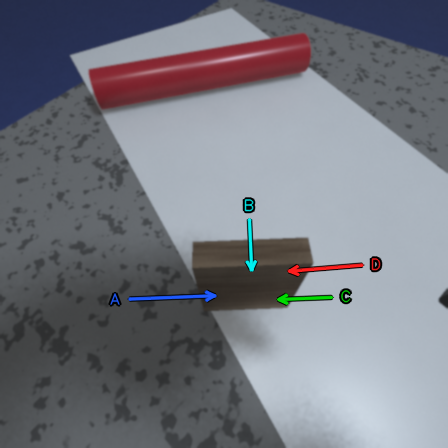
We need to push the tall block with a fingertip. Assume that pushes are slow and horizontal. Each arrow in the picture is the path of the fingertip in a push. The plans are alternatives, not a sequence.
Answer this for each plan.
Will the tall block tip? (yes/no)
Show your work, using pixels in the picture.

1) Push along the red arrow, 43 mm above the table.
Center of mass: (247, 280)
Path: (361, 265) to (289, 271)
The push is 43 mm up, and the edge of the base is 26 mm past the center of mass.
Tipping takes table friction over about 0.6, and most tables have less.
Answer: no

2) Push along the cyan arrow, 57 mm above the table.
Center of mass: (247, 280)
Path: (249, 219) to (251, 269)
The push is 57 mm up, and the edge of the base is 7 mm past the center of mass.
Tipping takes table friction over about 0.1, and most tables have more.
Answer: yes
